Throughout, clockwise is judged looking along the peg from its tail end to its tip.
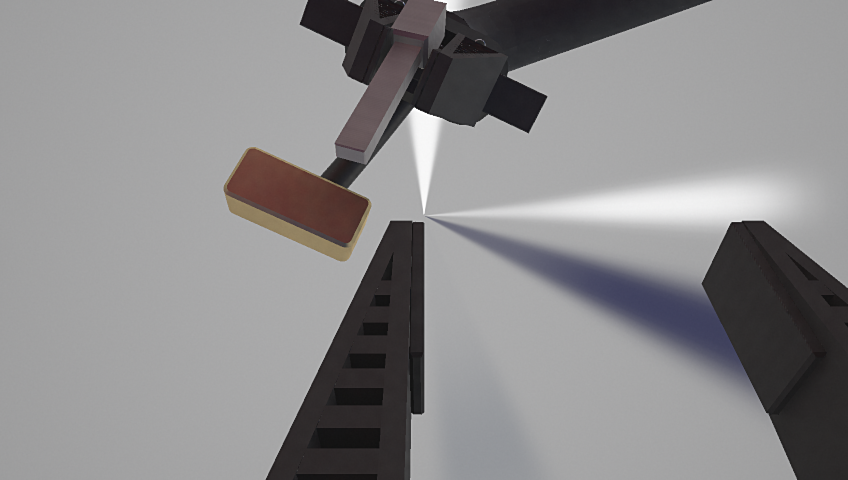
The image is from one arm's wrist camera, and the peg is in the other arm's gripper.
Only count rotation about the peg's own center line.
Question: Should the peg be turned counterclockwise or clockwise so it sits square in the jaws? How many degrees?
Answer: counterclockwise, 15°

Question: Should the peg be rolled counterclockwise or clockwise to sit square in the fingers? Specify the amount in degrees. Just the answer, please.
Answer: counterclockwise, 15°
